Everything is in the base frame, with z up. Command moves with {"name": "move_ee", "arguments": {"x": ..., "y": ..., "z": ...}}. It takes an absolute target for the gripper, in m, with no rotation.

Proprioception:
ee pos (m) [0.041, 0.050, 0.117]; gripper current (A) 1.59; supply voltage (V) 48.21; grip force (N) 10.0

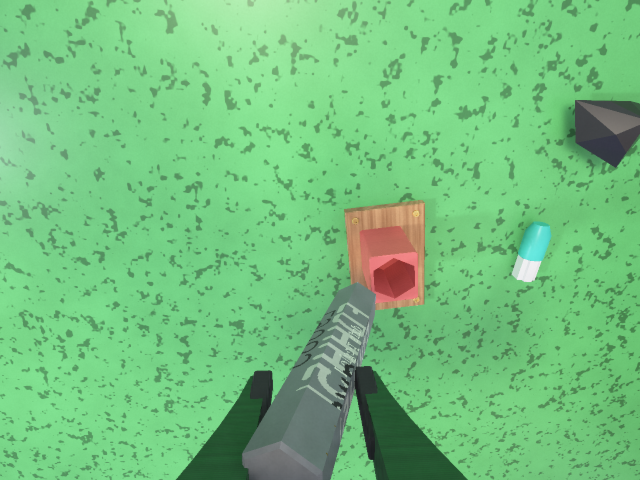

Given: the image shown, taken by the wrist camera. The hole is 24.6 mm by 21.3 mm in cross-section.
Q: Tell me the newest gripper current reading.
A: 1.59 A
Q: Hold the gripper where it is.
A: {"name": "move_ee", "arguments": {"x": 0.041, "y": 0.050, "z": 0.117}}
